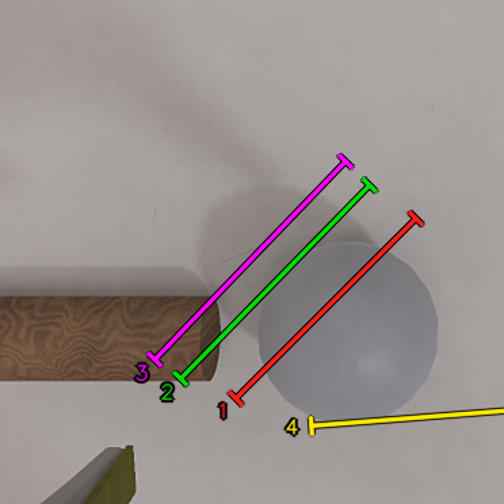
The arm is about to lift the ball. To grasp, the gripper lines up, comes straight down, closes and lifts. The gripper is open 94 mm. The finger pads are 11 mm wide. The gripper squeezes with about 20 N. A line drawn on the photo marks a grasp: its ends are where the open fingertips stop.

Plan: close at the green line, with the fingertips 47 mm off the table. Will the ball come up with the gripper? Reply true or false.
false
